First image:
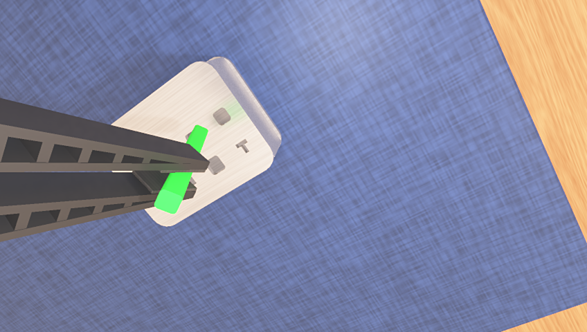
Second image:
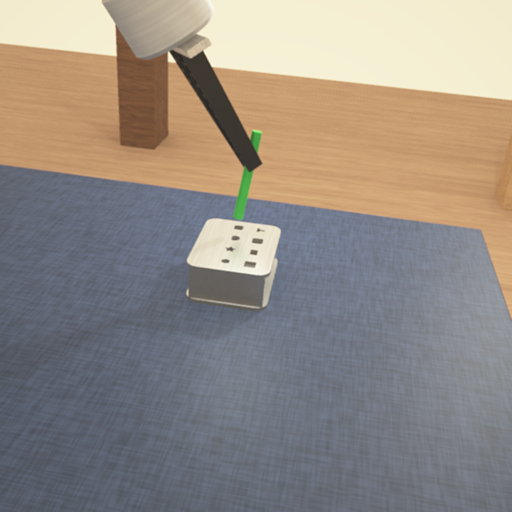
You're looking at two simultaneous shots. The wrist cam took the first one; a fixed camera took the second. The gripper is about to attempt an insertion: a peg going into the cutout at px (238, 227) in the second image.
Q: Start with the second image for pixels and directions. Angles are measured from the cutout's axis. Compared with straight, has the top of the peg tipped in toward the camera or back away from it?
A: It has tipped 9 degrees back away from the camera.
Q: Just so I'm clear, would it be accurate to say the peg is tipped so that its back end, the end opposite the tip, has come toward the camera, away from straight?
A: No
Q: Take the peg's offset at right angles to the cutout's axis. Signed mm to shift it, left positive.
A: -1.4 mm
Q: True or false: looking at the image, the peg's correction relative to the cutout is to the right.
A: True
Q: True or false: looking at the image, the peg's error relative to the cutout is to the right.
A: False
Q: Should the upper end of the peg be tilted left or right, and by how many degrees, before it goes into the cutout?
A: Left, 9 degrees
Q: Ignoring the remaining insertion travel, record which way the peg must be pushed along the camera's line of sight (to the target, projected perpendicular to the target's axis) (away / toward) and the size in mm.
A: Away, 9.9 mm
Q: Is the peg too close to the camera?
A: Yes.
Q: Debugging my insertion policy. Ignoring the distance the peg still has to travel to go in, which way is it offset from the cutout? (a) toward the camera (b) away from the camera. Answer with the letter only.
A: a
